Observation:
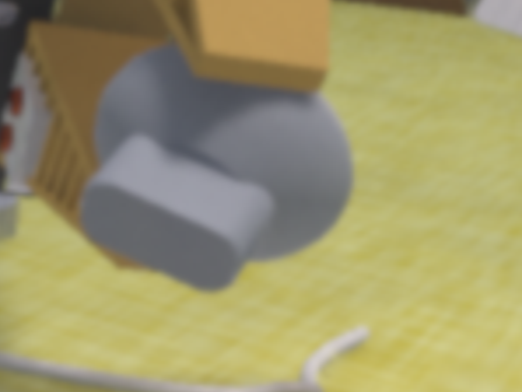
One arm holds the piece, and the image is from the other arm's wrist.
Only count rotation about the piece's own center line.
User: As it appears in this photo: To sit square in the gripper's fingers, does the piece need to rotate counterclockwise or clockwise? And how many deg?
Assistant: clockwise, 4 degrees
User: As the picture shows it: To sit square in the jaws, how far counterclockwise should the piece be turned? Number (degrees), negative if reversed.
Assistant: -4
